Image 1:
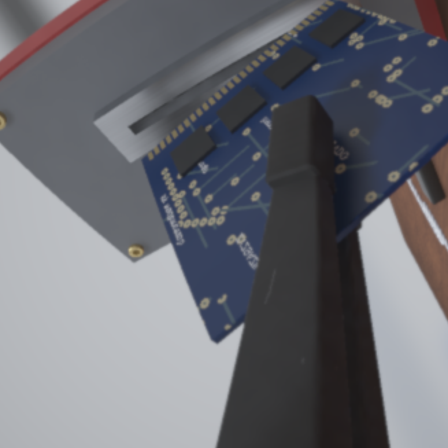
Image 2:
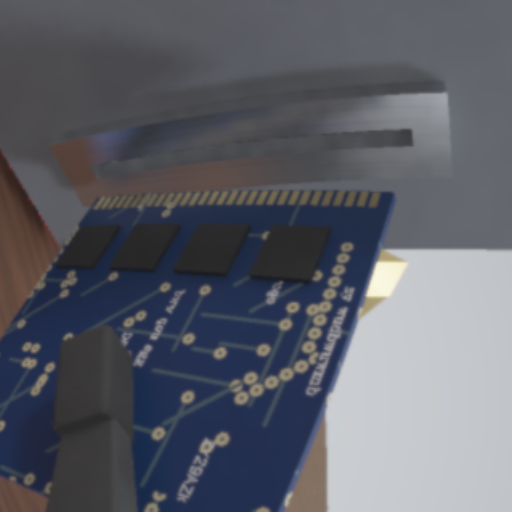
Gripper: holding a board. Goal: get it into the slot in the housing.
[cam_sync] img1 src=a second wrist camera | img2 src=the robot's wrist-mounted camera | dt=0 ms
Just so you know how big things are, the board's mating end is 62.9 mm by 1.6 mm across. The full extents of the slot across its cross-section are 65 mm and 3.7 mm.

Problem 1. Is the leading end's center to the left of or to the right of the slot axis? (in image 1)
right
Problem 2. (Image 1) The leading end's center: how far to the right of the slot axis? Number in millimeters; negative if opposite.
1.3
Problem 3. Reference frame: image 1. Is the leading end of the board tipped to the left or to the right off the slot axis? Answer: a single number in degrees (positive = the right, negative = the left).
-11.5
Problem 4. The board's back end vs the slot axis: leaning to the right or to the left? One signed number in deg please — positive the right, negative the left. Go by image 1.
11.5
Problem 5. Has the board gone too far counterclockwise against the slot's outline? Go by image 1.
Yes
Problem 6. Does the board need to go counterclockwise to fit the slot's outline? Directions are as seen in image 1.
No
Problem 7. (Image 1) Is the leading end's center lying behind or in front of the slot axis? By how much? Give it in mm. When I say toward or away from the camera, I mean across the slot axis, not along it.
in front, 3.2 mm
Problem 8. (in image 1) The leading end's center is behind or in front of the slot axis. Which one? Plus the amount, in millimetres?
in front, 3.2 mm
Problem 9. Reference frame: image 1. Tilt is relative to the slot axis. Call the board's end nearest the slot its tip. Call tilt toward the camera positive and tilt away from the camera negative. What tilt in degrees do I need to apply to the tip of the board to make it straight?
+6.9°
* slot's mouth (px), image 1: (230, 71)
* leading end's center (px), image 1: (237, 77)
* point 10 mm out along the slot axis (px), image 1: (236, 89)
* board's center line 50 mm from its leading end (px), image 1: (335, 171)
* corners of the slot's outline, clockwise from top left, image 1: (127, 126), (334, 6), (339, 17), (135, 135)
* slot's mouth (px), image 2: (240, 150)
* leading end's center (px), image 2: (226, 193)
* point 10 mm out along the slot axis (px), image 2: (232, 180)
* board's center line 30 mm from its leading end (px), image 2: (154, 320)
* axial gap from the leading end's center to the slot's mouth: 10.0 mm
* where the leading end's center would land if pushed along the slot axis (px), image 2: (235, 163)
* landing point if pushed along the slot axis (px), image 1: (231, 59)
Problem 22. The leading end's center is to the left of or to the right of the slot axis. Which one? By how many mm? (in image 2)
left, 0.3 mm
